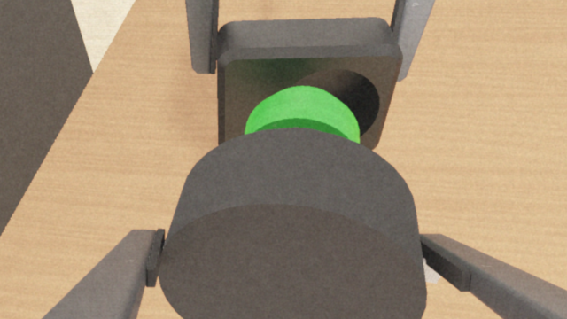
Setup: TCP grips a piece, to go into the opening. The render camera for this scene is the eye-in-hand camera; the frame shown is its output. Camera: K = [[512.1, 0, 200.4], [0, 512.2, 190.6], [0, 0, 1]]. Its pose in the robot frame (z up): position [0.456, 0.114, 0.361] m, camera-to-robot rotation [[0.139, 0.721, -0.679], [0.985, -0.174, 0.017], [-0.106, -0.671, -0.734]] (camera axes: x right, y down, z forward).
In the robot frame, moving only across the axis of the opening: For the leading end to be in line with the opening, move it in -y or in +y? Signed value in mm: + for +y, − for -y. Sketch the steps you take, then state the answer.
Move right ≈ 7.7 mm, along [0.14, 0.96, 0.23]
Move away from the camera ≈ 10.5 mm, along [0.05, 0.22, -0.97]
y: 7.7 × 0.96 + 10.5 × 0.22 = 9.7 mm
So: +9.7

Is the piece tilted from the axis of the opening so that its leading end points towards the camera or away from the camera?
away

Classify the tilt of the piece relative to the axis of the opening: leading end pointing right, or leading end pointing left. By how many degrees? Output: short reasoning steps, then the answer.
Leading end at (302, 121)
50 mm back along its center line: (288, 256)
If it were straight, that would be at (331, 265)
The difference has a component of 38.7 px left
At about 4.61 px/mm, that's 38.7 / 4.61 = 8.4 mm
Its back end leans asin(8.4 / 50) = 10° that way, so its leading end points right
So: 10° right

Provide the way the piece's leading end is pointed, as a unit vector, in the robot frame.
[-0.94, 0.33, -0.07]

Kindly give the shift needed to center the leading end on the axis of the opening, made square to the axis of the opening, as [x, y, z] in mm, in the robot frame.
[1.6, 9.8, -8.5]

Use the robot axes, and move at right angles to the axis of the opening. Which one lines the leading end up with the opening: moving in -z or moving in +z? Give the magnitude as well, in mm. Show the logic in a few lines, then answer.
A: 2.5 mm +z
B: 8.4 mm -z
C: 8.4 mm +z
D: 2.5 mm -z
Move right ≈ 7.7 mm, along [0.14, 0.96, 0.23]
Move away from the camera ≈ 10.5 mm, along [0.05, 0.22, -0.97]
z: 7.7 × 0.23 + 10.5 × -0.97 = -8.4 mm
So: B

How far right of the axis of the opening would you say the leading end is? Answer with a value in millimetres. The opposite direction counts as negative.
-7.7

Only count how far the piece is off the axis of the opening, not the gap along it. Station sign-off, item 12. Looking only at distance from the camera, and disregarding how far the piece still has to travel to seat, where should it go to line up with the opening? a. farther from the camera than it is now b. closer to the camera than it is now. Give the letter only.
a

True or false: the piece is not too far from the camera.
True

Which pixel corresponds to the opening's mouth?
(327, 112)

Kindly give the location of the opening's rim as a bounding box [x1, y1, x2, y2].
[276, 69, 379, 150]

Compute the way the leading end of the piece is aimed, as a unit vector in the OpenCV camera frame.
[0.20, -0.69, 0.70]

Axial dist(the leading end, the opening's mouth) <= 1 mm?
no

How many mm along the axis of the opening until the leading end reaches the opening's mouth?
13.9 mm

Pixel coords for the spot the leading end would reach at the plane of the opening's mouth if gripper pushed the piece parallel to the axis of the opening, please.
(296, 93)
